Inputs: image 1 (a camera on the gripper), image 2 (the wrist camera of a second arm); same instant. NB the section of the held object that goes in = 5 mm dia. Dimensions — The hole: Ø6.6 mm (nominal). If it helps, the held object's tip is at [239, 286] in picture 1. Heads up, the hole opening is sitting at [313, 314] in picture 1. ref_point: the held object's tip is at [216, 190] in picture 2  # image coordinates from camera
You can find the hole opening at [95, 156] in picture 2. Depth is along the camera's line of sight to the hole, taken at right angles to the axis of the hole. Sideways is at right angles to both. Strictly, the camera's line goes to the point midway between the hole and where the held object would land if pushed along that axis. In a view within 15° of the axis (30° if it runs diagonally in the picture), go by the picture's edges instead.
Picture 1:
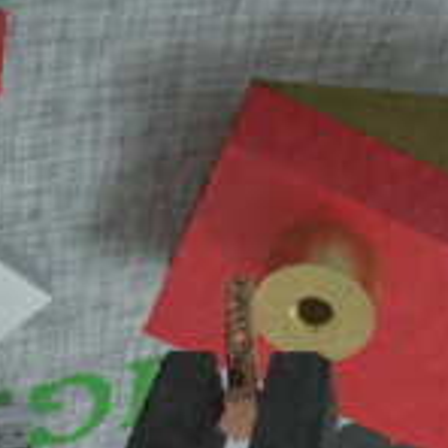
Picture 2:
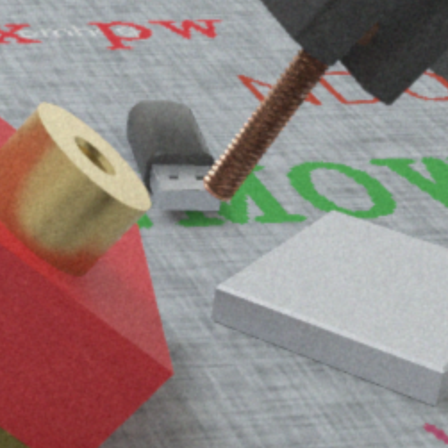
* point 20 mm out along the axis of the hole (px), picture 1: [294, 392]
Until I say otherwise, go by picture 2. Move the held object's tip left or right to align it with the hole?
left
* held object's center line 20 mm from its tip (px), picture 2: [299, 79]
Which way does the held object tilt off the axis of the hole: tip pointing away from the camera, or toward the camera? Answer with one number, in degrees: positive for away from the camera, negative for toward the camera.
+10
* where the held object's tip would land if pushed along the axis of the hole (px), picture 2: [173, 233]
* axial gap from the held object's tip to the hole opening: 9 mm
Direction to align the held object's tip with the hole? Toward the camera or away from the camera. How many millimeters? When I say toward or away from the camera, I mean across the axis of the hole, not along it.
away, 1 mm
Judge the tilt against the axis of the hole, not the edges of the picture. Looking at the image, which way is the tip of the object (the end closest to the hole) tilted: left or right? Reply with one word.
right
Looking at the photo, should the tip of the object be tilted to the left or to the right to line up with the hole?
To the left.
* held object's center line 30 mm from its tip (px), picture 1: [244, 411]
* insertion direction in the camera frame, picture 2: [-0.63, 0.65, 0.43]
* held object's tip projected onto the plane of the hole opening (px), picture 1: [250, 255]
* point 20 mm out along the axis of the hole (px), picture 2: [191, 53]
